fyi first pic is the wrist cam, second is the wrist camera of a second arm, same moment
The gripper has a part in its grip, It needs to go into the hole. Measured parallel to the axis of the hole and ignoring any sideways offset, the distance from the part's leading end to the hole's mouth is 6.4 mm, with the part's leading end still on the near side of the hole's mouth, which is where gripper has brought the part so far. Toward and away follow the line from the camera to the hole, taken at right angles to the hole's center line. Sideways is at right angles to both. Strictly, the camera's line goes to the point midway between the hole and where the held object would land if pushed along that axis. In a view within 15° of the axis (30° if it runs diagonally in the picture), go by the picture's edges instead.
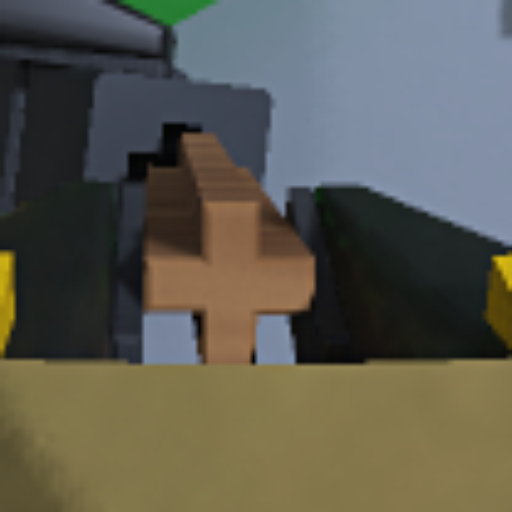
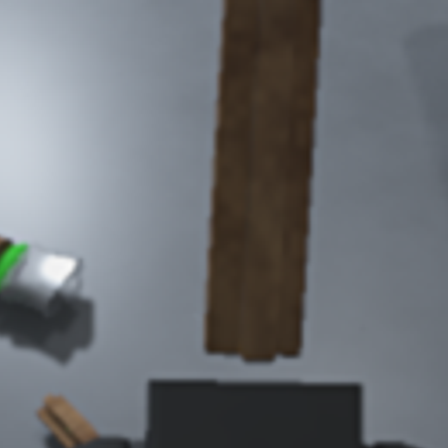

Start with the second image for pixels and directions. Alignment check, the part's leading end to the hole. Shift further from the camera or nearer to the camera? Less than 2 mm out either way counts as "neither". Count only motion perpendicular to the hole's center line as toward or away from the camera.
neither
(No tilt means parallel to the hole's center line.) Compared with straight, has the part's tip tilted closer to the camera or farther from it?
Farther from the camera.
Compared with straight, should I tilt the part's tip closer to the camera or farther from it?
Closer to the camera.
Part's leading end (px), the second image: (251, 354)
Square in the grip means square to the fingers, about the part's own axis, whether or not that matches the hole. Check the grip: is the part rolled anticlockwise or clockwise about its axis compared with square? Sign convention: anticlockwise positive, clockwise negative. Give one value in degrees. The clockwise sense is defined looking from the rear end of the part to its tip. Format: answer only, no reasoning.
0.0
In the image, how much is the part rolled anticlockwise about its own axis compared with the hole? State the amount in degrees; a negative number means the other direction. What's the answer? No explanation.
5.9
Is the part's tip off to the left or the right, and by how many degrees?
The left, 2.6°
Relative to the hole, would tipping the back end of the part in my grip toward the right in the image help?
No
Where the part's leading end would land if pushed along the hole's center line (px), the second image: (251, 399)
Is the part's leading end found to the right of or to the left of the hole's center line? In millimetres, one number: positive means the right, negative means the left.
0.0
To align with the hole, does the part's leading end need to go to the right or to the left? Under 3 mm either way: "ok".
ok
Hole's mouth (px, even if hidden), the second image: (251, 399)
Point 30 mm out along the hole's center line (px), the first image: (281, 206)
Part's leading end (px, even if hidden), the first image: (196, 182)
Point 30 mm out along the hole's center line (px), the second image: (253, 197)
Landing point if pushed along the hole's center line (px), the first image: (176, 177)
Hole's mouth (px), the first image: (176, 177)
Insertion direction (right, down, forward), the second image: [0.00, 0.93, -0.37]
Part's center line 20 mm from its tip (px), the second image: (259, 210)
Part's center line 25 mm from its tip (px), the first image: (203, 205)
